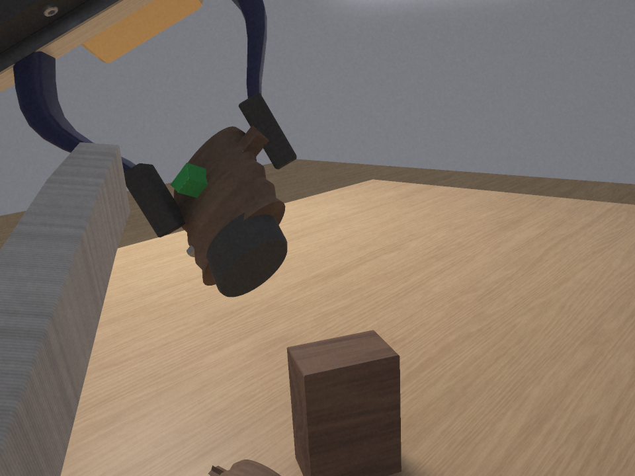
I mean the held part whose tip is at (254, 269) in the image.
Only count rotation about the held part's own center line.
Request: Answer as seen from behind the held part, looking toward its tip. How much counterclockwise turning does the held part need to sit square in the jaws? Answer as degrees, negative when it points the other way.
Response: 27

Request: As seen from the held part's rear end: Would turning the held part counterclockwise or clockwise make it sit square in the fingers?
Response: Counterclockwise

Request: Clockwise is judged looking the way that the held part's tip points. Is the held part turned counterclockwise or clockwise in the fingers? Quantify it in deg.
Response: 27° clockwise
